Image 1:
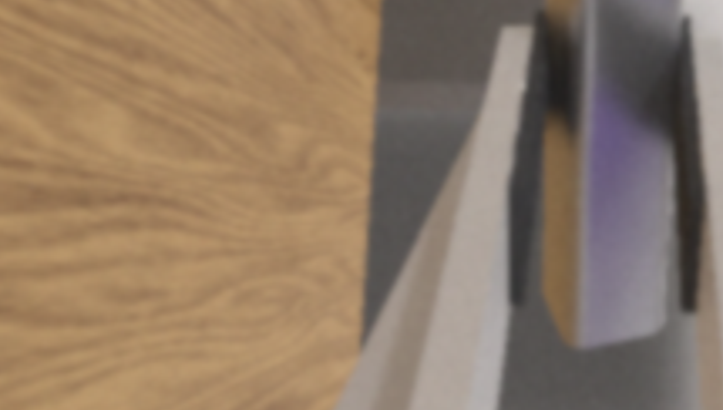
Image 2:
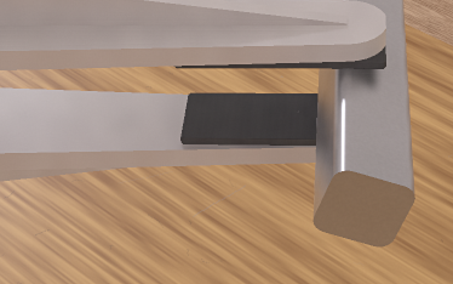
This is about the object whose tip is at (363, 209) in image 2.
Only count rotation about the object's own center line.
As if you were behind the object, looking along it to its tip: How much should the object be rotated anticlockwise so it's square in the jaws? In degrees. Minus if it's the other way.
-20

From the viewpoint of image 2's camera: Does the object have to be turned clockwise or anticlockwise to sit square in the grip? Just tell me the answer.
Anticlockwise

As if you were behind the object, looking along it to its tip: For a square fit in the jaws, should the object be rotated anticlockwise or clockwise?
Clockwise
